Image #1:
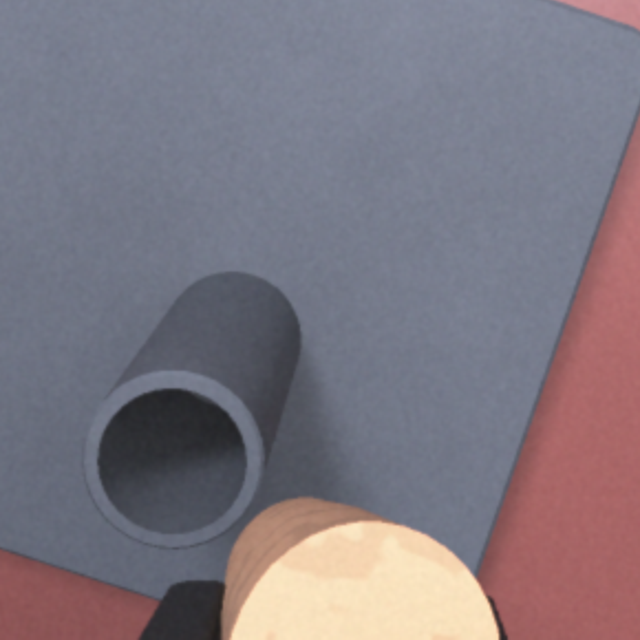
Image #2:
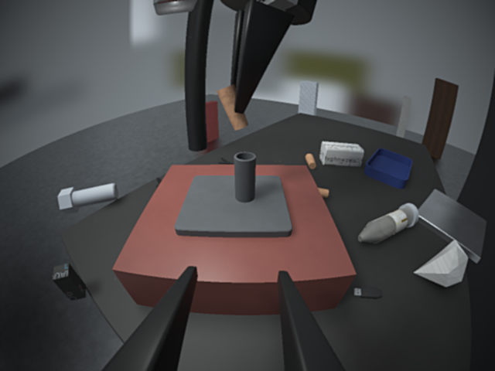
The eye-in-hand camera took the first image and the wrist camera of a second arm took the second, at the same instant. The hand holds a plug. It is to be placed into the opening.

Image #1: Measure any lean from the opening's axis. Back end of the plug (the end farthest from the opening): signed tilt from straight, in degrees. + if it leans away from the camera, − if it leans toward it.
-21°
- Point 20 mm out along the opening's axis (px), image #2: [245, 134]
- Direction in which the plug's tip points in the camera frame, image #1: [-0.19, 0.27, 0.95]
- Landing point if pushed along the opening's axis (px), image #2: [241, 149]

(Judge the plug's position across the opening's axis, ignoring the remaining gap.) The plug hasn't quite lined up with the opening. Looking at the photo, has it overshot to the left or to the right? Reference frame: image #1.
It has overshot to the right.

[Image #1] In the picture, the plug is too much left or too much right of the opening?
Too much right
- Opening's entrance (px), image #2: [245, 156]
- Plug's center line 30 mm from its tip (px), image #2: [228, 96]

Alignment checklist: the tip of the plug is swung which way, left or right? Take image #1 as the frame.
left
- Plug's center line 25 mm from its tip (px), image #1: [337, 629]
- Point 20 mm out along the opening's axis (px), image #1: [128, 550]
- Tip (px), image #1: [302, 578]
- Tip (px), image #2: [241, 127]
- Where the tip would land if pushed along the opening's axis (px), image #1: [321, 476]
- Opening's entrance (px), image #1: [172, 461]
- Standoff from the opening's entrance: 22.0 mm

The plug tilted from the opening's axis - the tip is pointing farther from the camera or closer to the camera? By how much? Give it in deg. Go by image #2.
Closer, 5°

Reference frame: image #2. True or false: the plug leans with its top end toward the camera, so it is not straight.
False
